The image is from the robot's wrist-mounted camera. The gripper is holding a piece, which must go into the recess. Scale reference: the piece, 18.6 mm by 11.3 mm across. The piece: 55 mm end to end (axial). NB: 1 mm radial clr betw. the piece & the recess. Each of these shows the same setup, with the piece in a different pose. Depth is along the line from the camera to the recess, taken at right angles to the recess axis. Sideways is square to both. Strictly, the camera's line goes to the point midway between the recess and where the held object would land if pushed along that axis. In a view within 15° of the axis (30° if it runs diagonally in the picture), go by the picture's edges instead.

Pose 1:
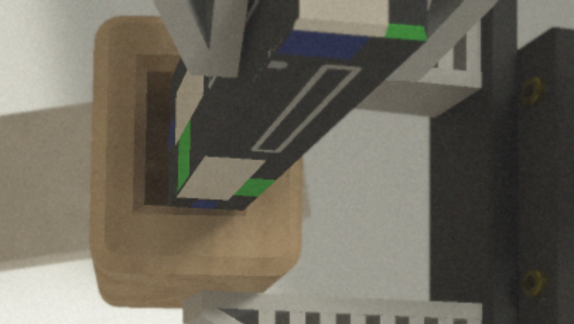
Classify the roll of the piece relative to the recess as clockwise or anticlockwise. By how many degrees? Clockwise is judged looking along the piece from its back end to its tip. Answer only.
0 degrees
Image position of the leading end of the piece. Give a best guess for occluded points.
(206, 147)

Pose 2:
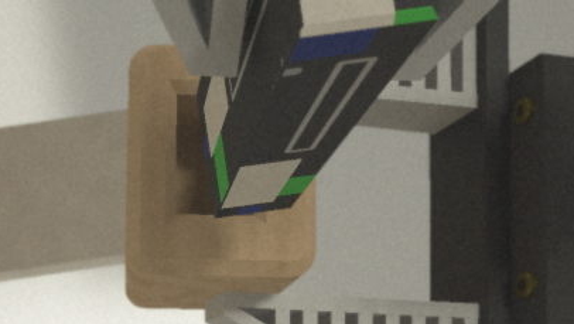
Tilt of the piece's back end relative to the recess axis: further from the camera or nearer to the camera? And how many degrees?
0 degrees
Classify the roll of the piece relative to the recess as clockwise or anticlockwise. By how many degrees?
9 degrees anticlockwise
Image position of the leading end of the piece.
(242, 153)

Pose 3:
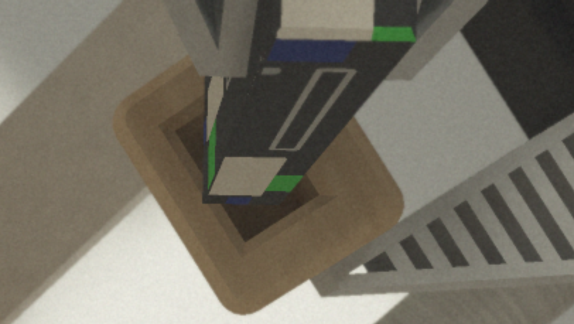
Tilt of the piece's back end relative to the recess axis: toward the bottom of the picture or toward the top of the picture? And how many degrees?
5 degrees up
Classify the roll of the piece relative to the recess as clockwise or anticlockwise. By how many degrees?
33 degrees clockwise
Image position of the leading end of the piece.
(241, 142)

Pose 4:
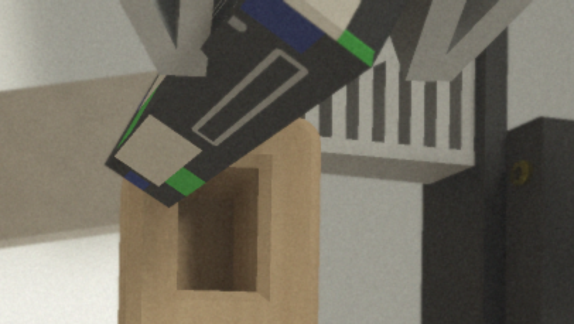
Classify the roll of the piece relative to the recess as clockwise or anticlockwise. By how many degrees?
29 degrees clockwise
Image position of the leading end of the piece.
(166, 134)

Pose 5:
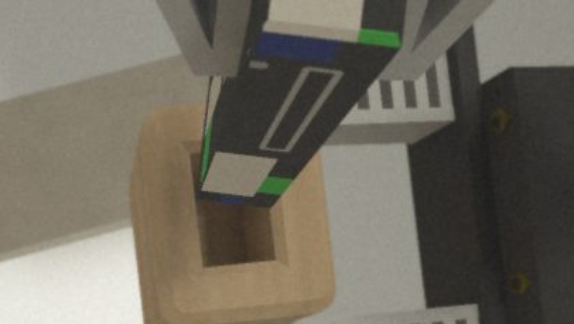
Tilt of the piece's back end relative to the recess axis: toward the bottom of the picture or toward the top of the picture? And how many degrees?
0 degrees
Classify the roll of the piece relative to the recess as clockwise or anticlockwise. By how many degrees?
13 degrees clockwise
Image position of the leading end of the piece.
(239, 142)

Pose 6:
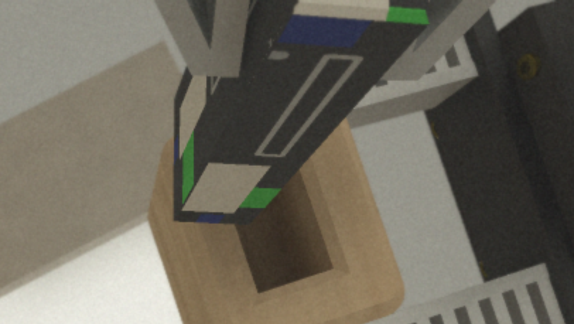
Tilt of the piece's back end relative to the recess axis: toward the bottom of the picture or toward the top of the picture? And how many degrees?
3 degrees up
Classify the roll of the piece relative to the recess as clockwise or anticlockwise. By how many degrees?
20 degrees clockwise
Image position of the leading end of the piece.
(210, 163)

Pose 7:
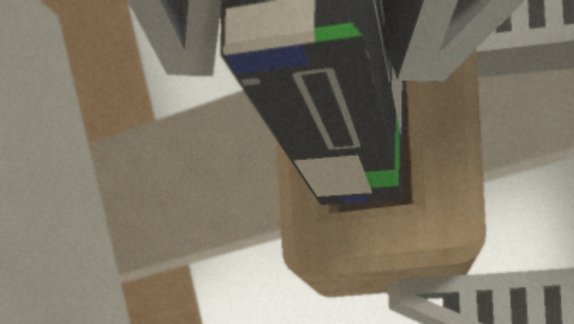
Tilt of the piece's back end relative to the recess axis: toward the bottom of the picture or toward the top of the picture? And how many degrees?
2 degrees up
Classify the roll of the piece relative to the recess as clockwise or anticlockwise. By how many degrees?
4 degrees clockwise
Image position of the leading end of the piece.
(362, 139)

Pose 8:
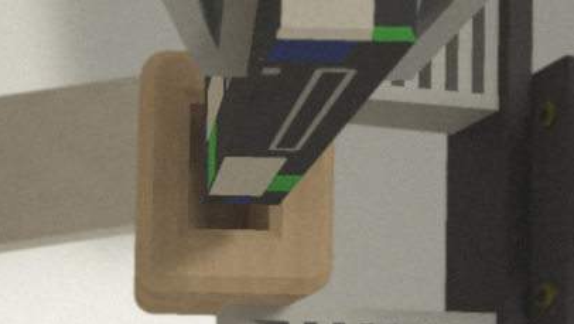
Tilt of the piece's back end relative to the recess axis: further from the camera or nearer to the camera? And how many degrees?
0 degrees
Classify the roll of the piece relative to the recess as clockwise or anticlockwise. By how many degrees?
0 degrees
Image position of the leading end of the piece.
(241, 142)
